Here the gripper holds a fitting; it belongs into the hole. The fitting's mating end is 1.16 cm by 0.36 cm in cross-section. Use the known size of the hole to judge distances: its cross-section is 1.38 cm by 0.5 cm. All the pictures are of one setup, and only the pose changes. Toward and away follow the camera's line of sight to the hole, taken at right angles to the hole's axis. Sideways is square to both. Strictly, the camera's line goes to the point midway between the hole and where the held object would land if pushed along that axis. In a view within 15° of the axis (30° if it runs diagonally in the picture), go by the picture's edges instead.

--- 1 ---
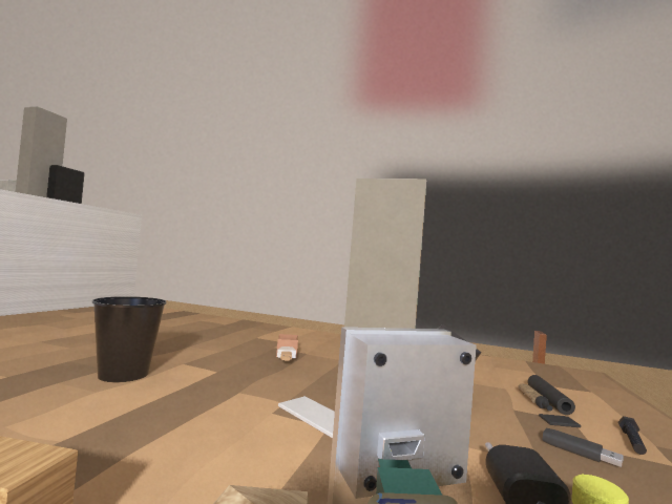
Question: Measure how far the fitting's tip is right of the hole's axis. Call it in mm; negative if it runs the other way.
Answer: -7.1

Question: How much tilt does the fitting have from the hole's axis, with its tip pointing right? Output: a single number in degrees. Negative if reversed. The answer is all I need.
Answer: +10.7

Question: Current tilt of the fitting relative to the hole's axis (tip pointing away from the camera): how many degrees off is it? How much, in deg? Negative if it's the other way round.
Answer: +13.4
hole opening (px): (404, 448)
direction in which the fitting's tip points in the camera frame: [-0.04, 0.05, 1.00]

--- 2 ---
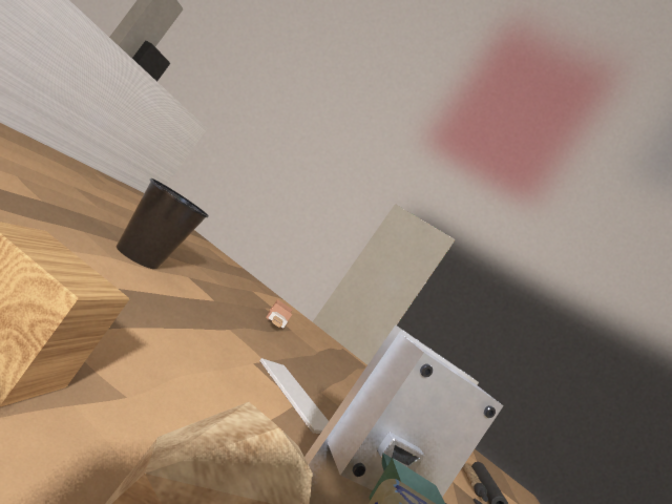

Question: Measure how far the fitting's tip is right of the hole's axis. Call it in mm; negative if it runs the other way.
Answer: -5.0

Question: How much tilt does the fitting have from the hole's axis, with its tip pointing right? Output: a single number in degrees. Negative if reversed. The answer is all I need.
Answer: +5.9

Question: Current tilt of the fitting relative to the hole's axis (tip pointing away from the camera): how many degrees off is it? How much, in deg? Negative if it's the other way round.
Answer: +17.5
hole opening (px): (403, 457)
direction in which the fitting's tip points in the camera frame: [-0.04, 0.05, 1.00]

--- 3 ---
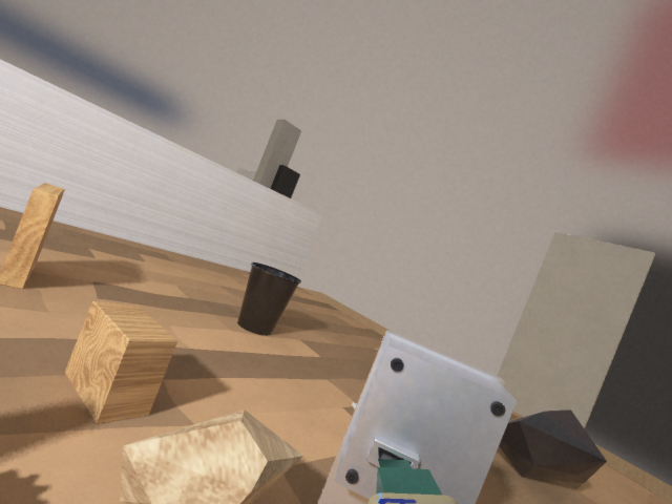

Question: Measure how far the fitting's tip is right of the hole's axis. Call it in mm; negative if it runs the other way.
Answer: -0.2

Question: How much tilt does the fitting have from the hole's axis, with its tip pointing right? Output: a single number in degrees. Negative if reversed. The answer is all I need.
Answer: -10.0

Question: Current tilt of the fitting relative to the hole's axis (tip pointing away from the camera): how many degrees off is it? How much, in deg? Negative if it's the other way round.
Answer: 0.0
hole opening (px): (392, 461)
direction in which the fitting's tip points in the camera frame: [-0.04, 0.05, 1.00]

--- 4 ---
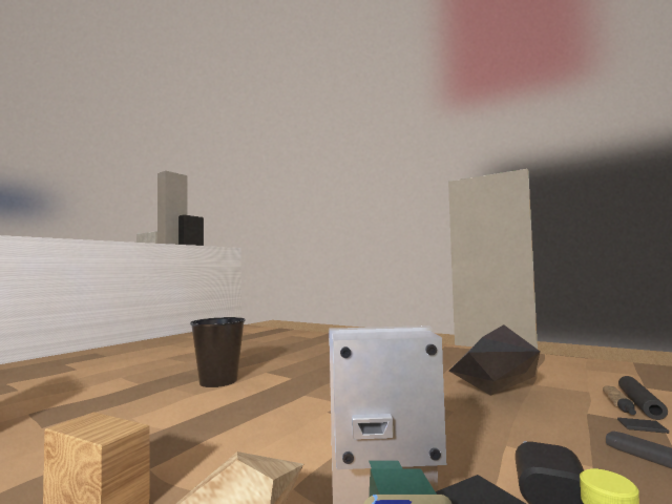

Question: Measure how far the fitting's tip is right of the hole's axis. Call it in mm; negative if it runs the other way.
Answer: -0.6

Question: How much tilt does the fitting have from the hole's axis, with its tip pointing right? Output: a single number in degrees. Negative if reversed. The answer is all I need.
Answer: -3.6
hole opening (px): (373, 428)
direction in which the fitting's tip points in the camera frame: [-0.10, 0.05, 0.99]

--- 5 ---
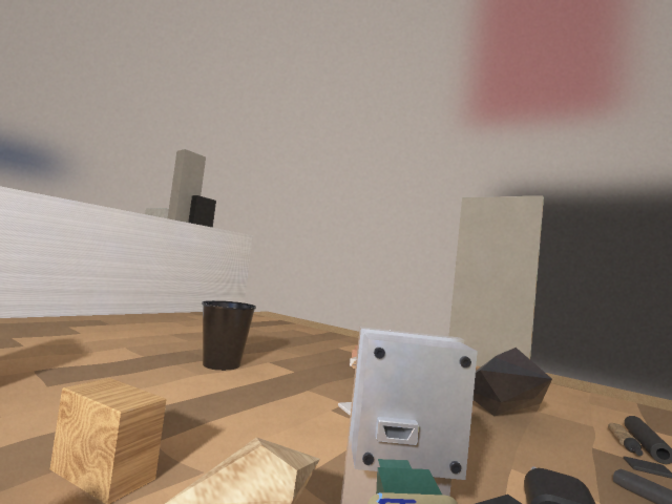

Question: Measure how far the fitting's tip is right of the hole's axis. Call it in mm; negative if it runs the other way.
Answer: -6.9

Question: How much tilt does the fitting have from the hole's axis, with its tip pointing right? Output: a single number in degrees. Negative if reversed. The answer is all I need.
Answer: 0.0

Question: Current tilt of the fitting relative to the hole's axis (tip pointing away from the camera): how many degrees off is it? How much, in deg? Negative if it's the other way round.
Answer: 0.0
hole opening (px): (397, 433)
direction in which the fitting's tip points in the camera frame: [-0.04, 0.05, 1.00]

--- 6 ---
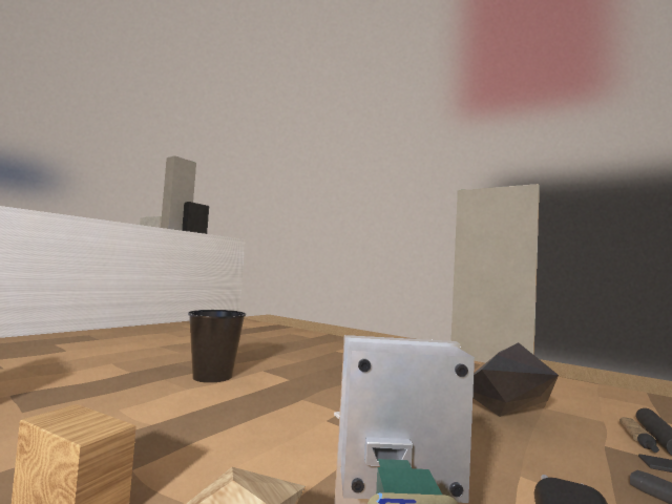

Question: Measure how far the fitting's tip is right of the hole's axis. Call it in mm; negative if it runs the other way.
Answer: 0.0

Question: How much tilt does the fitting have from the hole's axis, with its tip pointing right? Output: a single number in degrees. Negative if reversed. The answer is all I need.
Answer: 0.0

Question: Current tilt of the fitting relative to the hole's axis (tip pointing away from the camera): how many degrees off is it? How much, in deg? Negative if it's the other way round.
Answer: 0.0
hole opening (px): (389, 455)
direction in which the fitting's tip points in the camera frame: [-0.04, 0.05, 1.00]

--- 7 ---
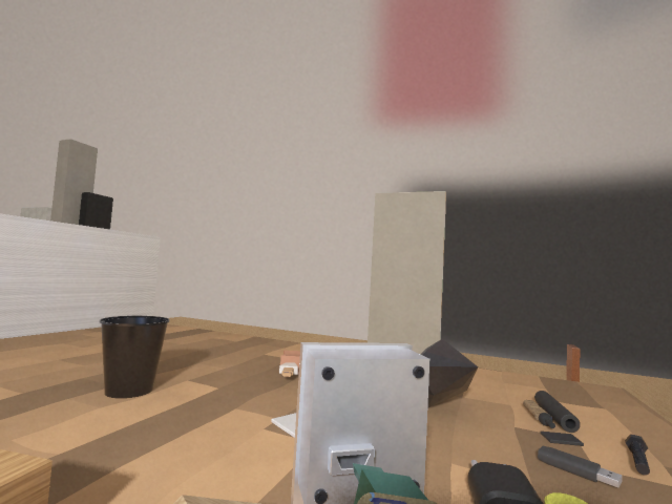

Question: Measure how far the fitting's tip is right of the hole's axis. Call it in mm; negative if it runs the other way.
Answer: +2.4

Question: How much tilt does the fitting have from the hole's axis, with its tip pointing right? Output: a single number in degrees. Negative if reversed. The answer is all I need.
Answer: +0.6

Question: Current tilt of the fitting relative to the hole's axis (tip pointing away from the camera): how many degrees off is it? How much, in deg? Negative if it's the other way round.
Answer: +2.6
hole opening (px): (353, 461)
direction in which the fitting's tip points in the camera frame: [-0.23, 0.08, 0.97]

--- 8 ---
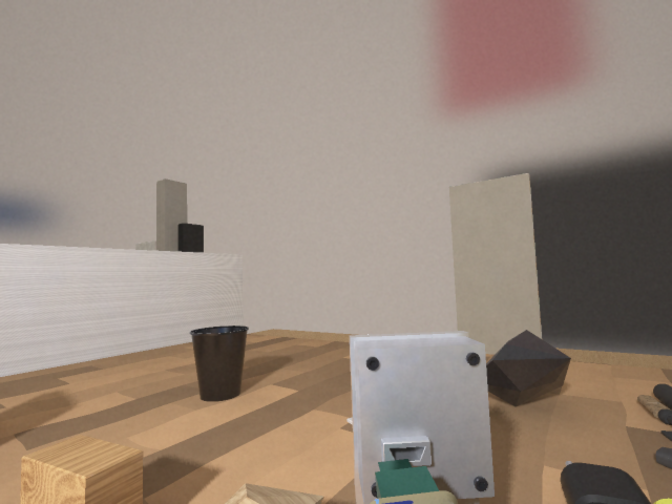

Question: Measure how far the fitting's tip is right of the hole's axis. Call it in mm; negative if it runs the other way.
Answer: -6.5

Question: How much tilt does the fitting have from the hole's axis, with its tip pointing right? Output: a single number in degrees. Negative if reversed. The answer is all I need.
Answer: +0.6

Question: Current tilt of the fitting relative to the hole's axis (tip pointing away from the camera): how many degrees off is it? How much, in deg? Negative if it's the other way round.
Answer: -1.0
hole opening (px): (407, 454)
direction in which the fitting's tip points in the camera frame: [-0.03, 0.06, 1.00]
